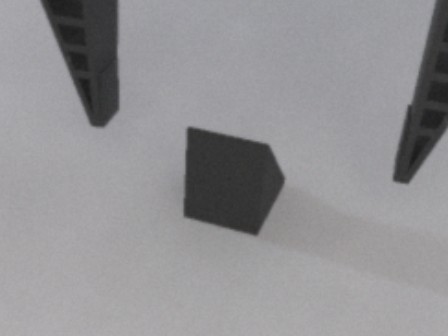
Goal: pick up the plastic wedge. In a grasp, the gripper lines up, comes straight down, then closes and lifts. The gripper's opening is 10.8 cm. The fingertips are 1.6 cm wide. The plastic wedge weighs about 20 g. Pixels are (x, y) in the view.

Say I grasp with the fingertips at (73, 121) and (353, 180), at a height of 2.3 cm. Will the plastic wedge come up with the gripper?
Yes.
